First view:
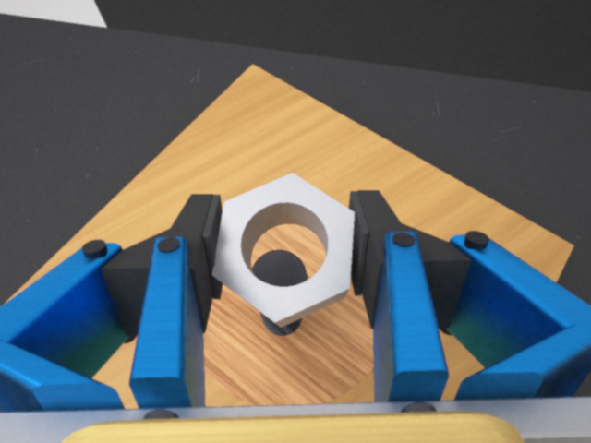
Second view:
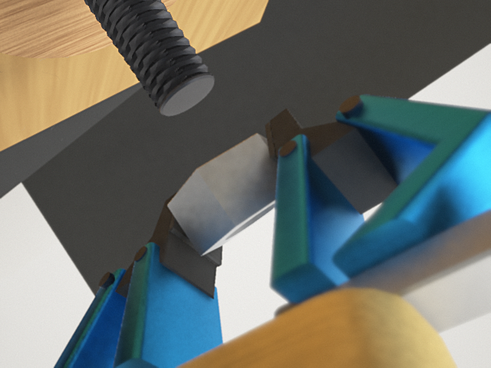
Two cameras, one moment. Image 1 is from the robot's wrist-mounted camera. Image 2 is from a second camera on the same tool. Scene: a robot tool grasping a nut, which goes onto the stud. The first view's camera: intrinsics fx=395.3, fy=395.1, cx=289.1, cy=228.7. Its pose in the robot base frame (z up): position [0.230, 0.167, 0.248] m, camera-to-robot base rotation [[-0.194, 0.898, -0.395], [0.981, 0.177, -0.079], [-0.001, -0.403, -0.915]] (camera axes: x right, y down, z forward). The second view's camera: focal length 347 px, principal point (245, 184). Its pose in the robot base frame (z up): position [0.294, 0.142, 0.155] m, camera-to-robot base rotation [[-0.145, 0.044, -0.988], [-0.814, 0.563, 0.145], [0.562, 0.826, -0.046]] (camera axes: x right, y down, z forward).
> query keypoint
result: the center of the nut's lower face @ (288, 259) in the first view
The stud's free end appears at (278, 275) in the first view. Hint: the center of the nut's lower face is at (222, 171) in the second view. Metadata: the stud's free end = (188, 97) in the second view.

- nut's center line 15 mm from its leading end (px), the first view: (284, 245)
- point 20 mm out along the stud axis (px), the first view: (276, 255)
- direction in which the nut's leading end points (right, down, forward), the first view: [0.06, 0.30, 0.95]
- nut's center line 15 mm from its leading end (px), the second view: (251, 213)
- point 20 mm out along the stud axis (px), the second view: (226, 152)
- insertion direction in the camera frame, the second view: [-0.56, -0.83, 0.05]
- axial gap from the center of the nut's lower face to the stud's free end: 24.1 mm
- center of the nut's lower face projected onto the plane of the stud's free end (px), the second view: (176, 104)
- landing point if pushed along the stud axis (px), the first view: (288, 283)
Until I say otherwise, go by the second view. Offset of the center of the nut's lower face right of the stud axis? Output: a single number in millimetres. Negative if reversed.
-4.2
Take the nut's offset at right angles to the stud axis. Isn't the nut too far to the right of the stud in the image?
No
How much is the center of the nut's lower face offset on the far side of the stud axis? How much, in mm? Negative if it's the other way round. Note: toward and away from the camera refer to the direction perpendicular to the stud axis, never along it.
-1.4
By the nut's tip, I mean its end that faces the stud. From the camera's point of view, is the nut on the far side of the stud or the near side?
The near side
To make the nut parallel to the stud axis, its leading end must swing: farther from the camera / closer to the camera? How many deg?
closer, 6.8°
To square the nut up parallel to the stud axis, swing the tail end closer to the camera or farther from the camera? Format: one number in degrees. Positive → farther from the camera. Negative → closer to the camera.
6.8
